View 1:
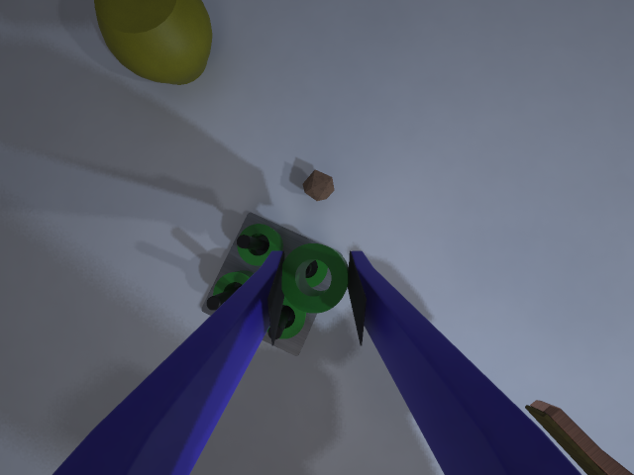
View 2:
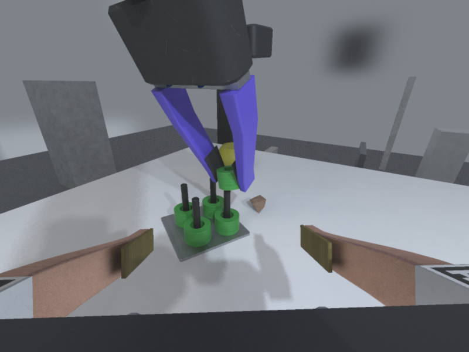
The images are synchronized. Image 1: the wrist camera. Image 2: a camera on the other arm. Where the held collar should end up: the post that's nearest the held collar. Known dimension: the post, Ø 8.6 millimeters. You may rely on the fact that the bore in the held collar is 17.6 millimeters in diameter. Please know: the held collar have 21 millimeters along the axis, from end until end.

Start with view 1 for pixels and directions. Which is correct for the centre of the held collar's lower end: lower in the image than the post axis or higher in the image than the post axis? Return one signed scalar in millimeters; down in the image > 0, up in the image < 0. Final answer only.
+2.5
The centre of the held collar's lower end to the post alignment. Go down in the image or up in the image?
up
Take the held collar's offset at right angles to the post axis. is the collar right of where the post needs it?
yes
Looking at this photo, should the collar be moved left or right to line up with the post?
It should be moved left.
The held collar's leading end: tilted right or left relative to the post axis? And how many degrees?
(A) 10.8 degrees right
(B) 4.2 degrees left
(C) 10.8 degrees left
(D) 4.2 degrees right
A
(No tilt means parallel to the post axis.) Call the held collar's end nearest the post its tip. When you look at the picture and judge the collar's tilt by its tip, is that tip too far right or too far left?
The tip is too far right.
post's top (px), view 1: (303, 269)
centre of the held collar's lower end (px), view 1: (320, 274)
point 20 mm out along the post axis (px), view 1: (301, 271)
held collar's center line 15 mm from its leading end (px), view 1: (315, 276)
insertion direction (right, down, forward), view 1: [0.00, 0.09, 1.00]
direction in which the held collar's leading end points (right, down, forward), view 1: [0.19, 0.10, 0.98]
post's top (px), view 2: (227, 190)
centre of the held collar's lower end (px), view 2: (232, 185)
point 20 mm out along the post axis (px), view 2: (227, 175)
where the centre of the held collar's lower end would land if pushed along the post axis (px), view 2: (232, 193)
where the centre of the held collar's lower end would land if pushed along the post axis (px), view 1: (320, 273)
